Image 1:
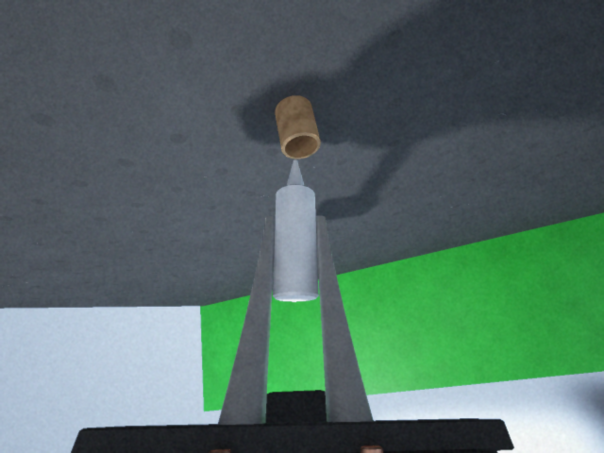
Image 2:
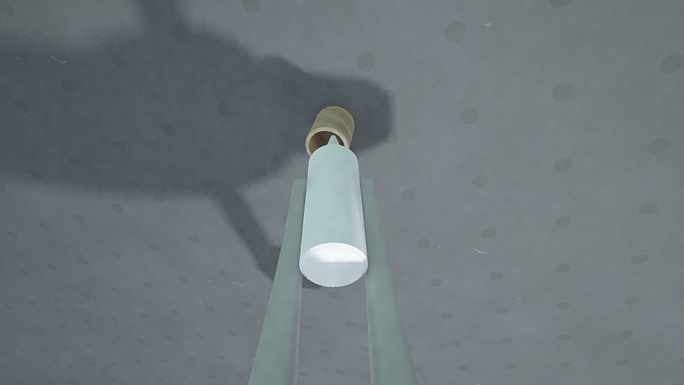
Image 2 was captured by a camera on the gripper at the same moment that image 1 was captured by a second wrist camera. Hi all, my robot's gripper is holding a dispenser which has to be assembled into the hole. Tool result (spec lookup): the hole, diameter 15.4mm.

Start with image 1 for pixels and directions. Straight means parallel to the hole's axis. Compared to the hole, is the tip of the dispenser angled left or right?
Right.
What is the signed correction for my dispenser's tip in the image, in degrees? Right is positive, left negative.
-9°
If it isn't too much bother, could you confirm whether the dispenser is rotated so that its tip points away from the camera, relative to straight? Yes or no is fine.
Yes
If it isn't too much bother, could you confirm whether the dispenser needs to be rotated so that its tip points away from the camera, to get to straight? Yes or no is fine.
No
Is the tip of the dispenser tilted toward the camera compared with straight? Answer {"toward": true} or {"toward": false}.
{"toward": false}
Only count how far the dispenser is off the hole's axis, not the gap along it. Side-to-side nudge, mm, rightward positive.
4.0 mm
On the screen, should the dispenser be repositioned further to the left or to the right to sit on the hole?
It should be repositioned further to the right.
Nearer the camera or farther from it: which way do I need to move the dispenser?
Nearer the camera.
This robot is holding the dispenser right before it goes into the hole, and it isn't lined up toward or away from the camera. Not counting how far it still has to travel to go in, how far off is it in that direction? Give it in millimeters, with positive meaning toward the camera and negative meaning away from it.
-5.9 mm
